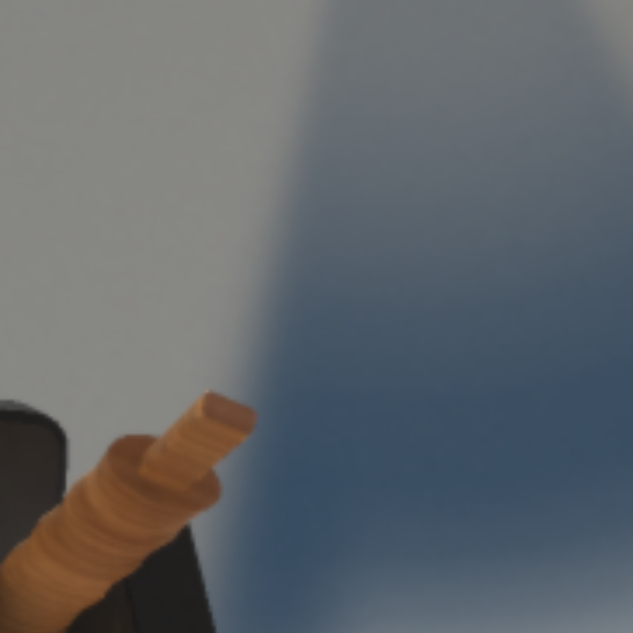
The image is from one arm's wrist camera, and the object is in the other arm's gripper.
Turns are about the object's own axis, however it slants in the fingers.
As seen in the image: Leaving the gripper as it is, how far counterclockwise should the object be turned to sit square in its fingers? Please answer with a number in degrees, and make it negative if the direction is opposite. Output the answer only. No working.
18

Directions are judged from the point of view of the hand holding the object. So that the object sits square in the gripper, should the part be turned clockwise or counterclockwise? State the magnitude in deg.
Clockwise, 18°
